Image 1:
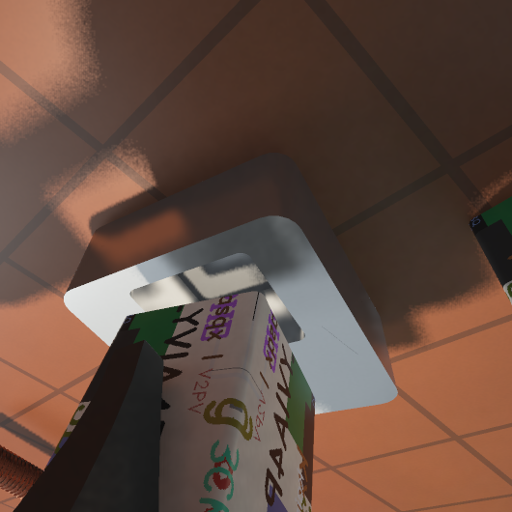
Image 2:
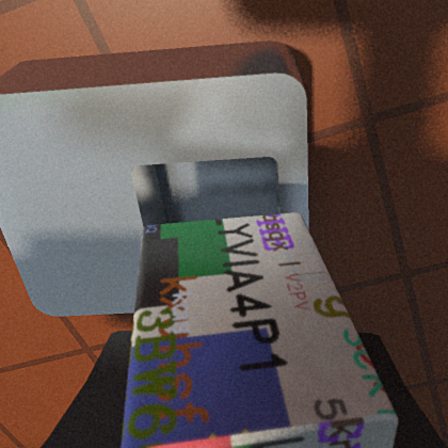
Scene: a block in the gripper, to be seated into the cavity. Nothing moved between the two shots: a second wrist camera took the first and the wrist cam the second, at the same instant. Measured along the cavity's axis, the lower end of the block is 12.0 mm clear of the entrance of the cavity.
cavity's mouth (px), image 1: [217, 315]
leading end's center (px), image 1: [219, 357]
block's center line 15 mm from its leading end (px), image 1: [197, 442]
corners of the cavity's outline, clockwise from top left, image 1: [126, 292], [245, 250], [308, 338], [196, 364]
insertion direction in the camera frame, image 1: [0.14, -0.63, 0.76]
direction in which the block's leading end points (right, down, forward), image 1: [0.26, -0.53, 0.81]
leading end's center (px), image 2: [225, 280]
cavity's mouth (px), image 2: [211, 220]
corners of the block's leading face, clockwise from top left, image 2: [141, 224], [302, 210], [295, 327], [155, 344]
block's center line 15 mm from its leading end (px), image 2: [237, 357]
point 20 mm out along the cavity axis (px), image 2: [202, 306]
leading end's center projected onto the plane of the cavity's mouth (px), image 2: [227, 233]
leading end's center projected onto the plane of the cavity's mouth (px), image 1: [225, 302]

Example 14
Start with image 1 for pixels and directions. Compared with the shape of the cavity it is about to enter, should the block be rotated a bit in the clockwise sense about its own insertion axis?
No

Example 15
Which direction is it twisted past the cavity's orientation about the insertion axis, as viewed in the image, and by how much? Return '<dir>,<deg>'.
clockwise,5

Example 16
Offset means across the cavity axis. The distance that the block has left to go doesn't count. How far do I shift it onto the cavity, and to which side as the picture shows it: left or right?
1.1 mm to the left

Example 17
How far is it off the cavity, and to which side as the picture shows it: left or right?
1.1 mm to the right

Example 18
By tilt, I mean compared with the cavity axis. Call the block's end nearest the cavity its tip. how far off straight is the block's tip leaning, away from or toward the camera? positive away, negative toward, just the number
+6°

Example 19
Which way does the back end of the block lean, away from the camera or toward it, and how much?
Toward the camera, 6 degrees.

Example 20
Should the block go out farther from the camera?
Yes

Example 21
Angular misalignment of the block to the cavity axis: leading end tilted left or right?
right

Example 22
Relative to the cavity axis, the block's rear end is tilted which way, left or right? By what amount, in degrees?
7° left

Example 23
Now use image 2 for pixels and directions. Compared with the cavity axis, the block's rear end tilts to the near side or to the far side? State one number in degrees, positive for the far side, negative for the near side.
-4

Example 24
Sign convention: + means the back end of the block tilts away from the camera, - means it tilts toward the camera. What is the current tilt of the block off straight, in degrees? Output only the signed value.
-4
